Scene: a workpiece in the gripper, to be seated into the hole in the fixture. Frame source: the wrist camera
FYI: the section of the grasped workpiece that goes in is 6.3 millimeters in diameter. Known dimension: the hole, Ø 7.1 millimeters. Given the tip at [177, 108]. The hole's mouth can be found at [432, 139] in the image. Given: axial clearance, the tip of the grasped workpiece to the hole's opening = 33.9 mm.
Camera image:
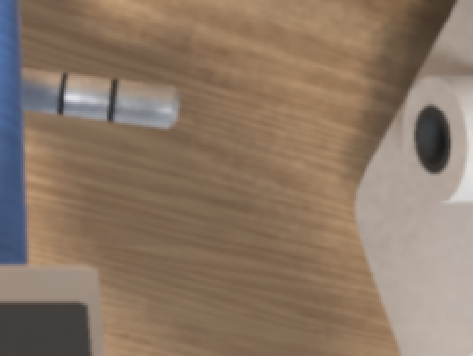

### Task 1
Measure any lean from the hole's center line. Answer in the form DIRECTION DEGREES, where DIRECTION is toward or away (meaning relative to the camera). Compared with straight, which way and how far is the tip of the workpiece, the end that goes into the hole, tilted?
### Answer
toward 8.9
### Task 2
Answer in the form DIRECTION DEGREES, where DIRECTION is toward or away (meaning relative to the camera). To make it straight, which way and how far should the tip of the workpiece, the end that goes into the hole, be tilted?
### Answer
away 8.9
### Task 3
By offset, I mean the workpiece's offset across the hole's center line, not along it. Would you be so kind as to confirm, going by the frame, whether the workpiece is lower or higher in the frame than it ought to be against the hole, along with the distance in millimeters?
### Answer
Higher, 4.9 mm
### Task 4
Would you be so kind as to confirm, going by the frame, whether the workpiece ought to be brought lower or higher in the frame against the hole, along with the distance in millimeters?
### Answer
Lower, 4.9 mm
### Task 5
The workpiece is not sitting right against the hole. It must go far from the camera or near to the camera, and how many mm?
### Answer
Near to the camera, by 7.3 mm.
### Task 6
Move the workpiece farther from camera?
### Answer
No
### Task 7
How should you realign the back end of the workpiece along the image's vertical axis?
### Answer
Tilt it down
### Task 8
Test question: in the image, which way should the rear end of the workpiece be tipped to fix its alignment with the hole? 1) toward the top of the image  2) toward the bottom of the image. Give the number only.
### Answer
2
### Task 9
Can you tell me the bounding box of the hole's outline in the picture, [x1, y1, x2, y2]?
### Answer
[419, 114, 445, 164]
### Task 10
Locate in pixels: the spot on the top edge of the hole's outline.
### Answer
[431, 114]
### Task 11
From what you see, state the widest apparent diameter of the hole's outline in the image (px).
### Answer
51
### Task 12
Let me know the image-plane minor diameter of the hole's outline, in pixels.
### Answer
26
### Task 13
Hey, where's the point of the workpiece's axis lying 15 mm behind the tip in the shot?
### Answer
[76, 95]
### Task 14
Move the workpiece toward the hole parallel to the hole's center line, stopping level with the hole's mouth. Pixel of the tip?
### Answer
[405, 105]
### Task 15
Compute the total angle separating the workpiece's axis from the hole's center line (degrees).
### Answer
12.1
